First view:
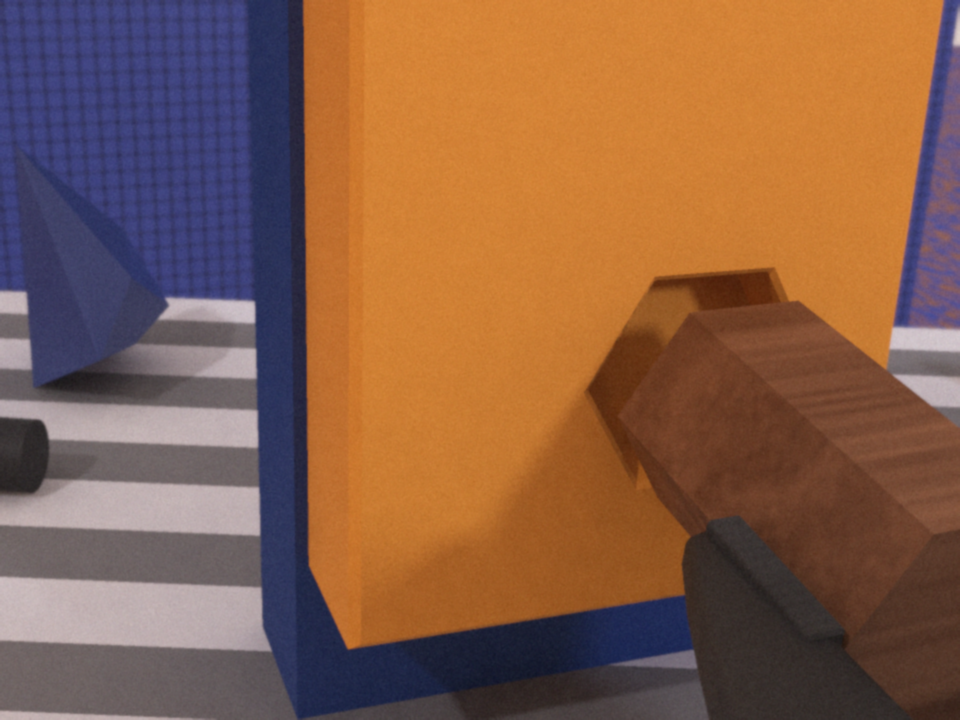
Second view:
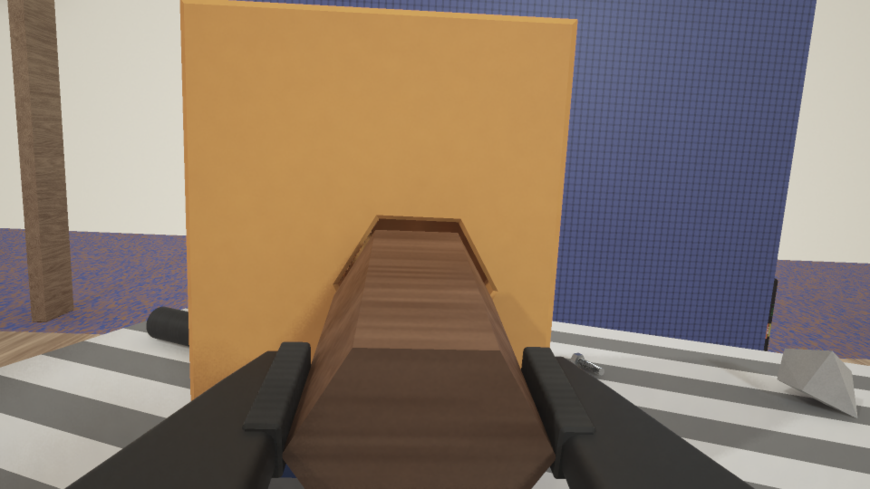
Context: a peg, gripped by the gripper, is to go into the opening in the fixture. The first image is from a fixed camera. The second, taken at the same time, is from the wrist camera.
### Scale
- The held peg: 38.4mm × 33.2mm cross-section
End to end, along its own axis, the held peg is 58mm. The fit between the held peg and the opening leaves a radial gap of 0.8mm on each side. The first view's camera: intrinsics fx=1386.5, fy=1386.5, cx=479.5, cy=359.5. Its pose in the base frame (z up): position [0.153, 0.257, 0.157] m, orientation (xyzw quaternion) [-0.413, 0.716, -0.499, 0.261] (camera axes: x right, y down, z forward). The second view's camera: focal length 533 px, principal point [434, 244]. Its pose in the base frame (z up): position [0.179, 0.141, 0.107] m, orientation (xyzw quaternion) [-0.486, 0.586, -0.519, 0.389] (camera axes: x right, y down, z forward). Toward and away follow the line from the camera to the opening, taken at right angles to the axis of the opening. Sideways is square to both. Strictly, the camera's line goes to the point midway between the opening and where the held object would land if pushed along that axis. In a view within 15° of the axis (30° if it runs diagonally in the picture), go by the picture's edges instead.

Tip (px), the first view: [726, 401]
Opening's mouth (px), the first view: [704, 380]
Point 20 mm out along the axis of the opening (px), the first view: [768, 429]
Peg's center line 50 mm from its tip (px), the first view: [926, 594]
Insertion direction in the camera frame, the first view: [-0.33, -0.36, 0.87]
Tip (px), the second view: [413, 297]
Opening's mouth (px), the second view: [415, 288]
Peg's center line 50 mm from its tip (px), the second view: [419, 423]
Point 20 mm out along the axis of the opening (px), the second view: [413, 310]
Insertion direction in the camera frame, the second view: [-0.02, -0.16, 0.99]
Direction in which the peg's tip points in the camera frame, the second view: [-0.06, -0.29, 0.96]
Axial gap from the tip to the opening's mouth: 7.9 mm
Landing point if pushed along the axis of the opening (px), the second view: [414, 289]
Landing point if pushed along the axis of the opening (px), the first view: [702, 382]

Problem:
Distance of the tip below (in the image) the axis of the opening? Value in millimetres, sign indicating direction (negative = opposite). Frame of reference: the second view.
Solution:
0.3

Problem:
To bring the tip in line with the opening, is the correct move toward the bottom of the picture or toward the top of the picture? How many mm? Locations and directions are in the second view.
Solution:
Up, 0.3 mm

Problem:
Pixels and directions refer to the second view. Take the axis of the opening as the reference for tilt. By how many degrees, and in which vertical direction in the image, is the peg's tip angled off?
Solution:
7.7° up

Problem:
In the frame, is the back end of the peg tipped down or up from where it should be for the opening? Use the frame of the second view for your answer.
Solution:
down

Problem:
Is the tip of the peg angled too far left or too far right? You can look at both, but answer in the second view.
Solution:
Too far left

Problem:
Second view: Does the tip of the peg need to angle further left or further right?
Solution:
Further right
